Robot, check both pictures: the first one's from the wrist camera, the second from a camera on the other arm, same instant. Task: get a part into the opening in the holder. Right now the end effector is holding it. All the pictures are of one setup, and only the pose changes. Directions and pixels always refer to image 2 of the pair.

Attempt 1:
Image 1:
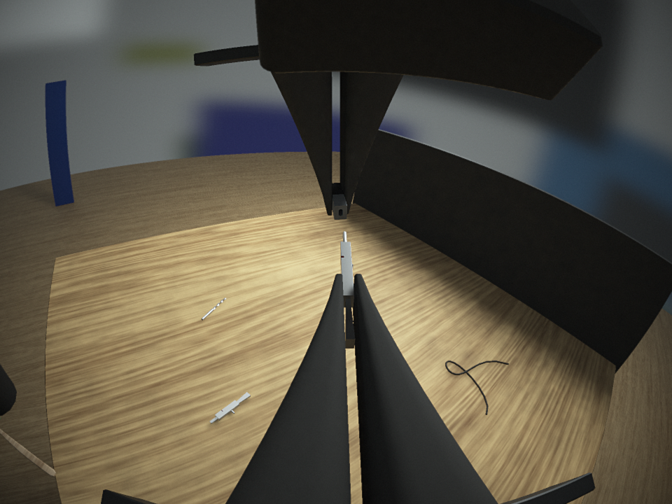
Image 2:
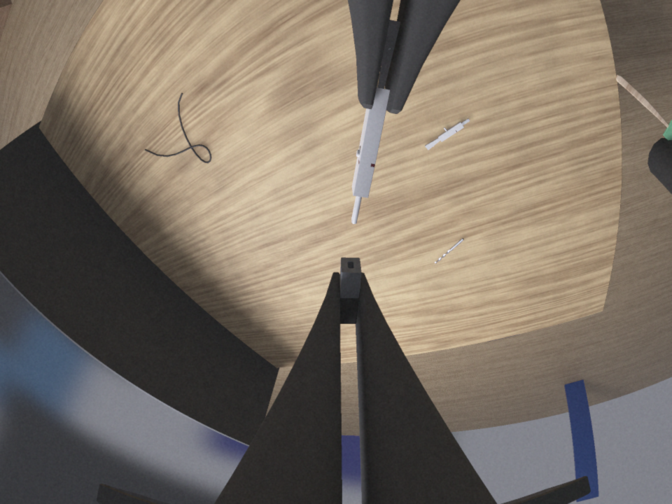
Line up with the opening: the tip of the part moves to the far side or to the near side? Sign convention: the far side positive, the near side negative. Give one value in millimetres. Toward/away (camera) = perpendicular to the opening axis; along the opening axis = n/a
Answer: -2

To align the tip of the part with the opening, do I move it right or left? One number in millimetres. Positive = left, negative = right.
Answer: 0
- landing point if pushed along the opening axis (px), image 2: (351, 261)

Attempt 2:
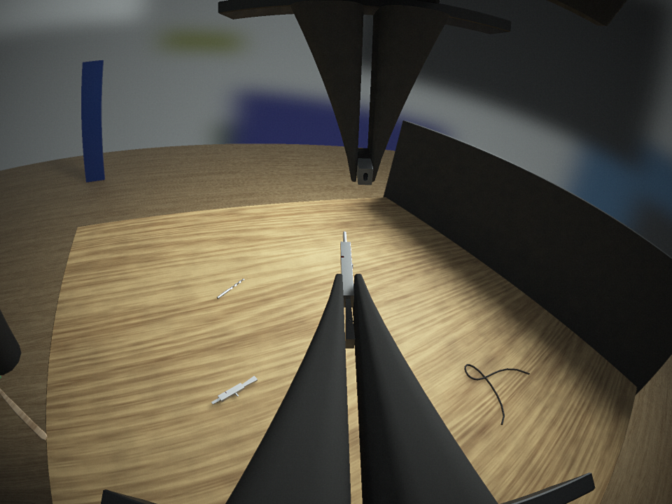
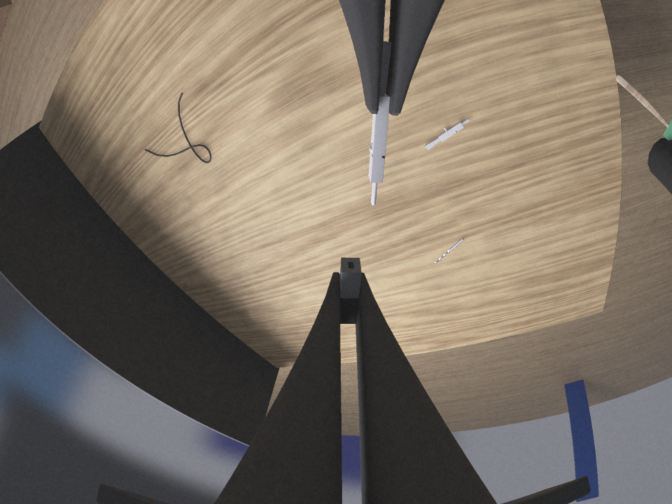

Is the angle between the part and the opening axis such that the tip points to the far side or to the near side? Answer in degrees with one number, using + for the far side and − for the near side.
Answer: 1.0

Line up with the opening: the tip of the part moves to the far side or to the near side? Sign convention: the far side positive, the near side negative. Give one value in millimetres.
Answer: -26

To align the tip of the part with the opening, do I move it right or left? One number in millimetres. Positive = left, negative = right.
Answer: 6
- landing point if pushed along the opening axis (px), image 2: (370, 229)

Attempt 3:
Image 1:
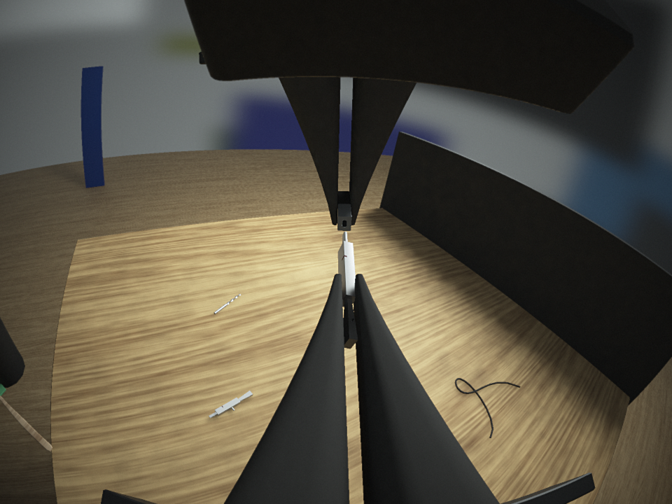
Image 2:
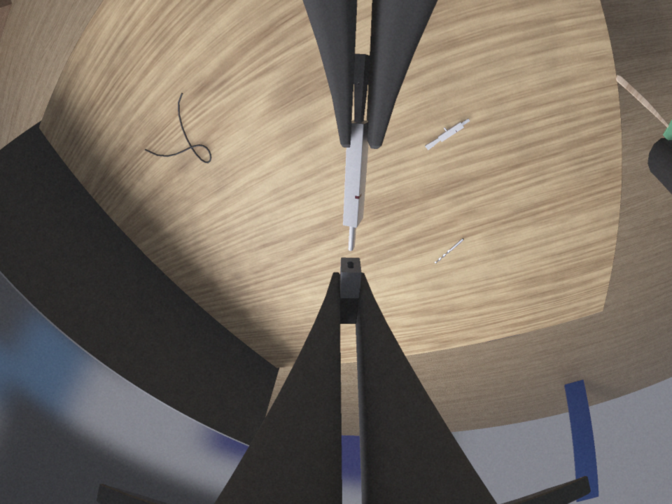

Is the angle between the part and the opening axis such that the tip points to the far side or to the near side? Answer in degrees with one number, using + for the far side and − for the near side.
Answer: 0.2

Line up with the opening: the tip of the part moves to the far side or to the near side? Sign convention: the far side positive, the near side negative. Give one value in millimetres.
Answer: -3

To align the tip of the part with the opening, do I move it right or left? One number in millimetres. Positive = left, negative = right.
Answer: 0
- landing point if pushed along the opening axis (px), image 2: (350, 260)

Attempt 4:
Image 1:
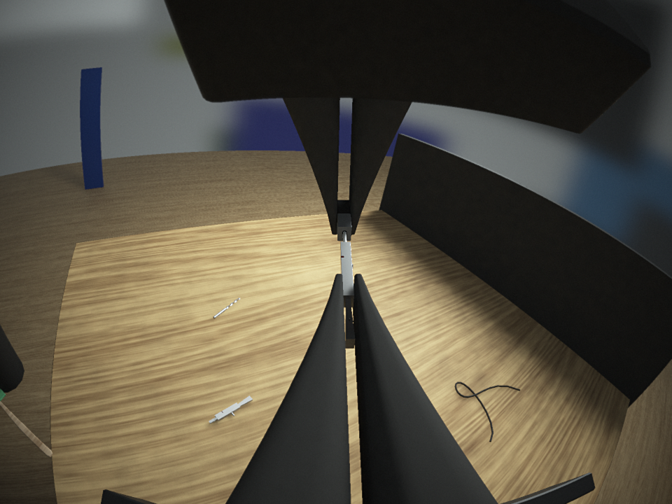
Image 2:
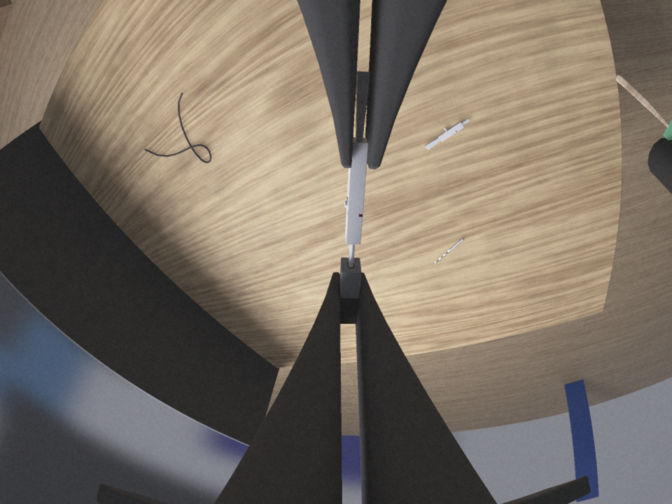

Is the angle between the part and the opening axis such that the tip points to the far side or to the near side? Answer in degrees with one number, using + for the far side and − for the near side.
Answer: 0.0

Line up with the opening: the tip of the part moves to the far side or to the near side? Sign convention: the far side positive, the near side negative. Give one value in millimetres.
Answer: 0

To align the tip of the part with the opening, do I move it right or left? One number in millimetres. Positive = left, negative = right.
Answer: 0
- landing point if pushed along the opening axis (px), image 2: (350, 264)

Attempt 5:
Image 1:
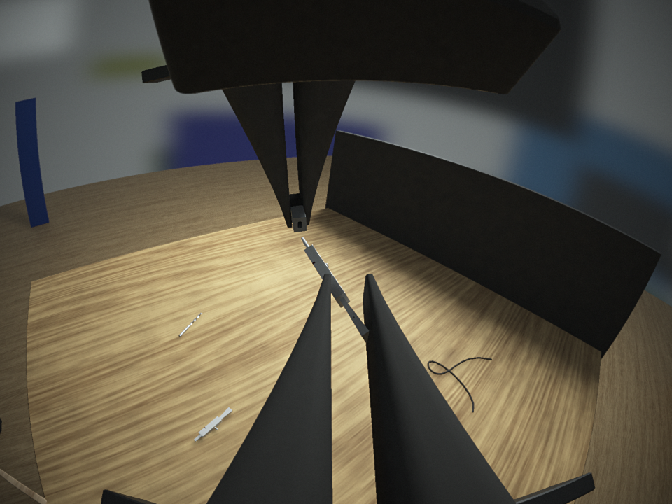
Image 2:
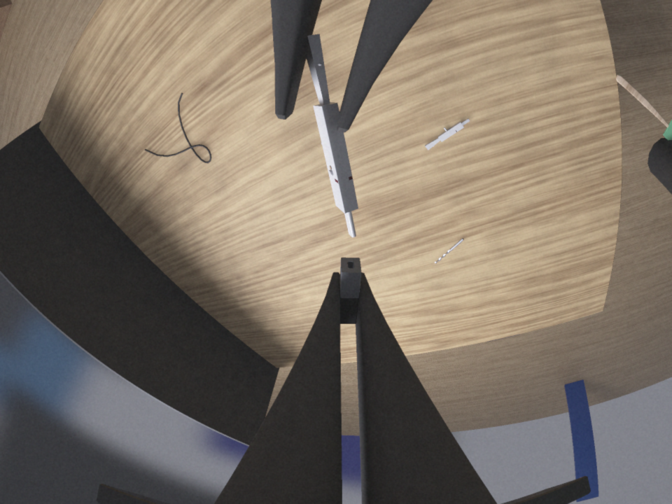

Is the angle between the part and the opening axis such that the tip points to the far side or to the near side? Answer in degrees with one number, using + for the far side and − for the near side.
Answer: 1.8

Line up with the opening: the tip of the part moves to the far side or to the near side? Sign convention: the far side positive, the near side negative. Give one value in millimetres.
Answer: -1

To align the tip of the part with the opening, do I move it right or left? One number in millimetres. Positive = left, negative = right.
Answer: 0
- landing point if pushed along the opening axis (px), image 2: (350, 262)
